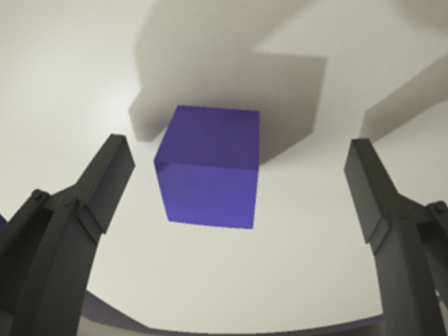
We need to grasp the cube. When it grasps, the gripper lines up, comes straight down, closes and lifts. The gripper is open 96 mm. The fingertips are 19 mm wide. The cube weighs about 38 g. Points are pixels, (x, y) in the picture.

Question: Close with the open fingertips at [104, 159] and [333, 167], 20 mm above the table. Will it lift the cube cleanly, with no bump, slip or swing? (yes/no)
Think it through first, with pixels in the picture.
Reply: Way in: clear.
The fingers overlap it by 15 mm from their tips.
Width at the pads: 35 mm
Once gripped, the pads press on it head-on.
Weight: about 38 g
Center of mass: [213, 167], 2 mm horizontally from the middle of where it's gripped
The pads can hold that.
Answer: yes
